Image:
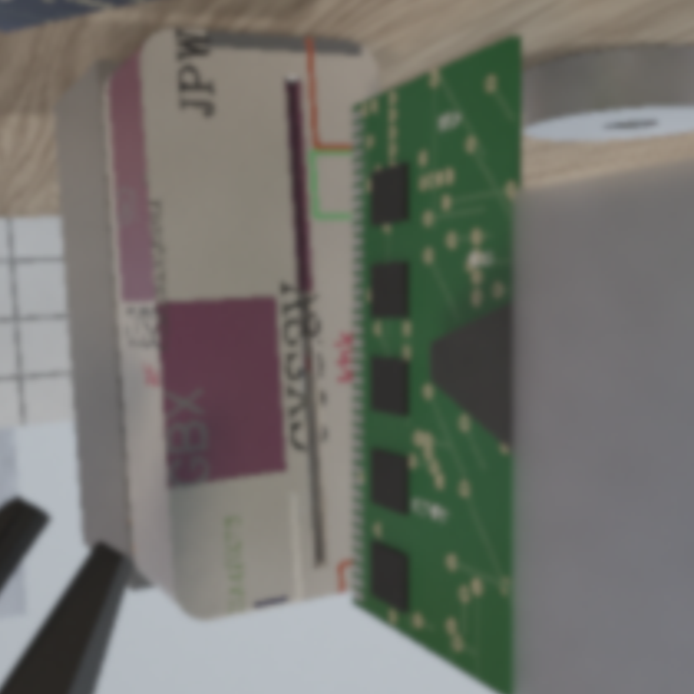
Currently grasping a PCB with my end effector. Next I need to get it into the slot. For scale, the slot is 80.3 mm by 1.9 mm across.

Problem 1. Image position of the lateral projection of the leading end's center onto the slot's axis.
(326, 323)

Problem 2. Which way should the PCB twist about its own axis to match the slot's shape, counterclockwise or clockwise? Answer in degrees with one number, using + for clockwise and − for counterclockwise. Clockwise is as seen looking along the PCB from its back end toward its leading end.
-4

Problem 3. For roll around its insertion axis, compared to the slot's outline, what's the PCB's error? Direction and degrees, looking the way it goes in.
Clockwise 4°

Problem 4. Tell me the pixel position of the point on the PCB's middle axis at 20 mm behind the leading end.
(409, 359)

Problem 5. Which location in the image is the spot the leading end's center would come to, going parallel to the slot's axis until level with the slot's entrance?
(336, 353)

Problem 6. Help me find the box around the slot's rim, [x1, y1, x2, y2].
[287, 88, 326, 556]

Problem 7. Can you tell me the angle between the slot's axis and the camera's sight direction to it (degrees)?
22°

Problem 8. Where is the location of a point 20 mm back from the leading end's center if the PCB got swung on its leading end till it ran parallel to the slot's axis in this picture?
(412, 359)

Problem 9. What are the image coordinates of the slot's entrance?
(307, 323)

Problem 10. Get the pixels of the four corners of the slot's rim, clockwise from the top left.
(287, 88), (298, 88), (326, 554), (315, 556)

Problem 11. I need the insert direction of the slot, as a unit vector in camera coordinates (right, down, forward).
[-0.49, 0.00, 0.87]

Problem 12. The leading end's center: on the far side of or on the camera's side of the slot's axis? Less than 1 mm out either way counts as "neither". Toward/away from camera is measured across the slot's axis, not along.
Far side

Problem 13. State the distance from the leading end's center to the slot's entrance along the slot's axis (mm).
8 mm

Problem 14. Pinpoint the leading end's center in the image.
(355, 354)

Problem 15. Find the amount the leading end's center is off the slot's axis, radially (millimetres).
7 mm
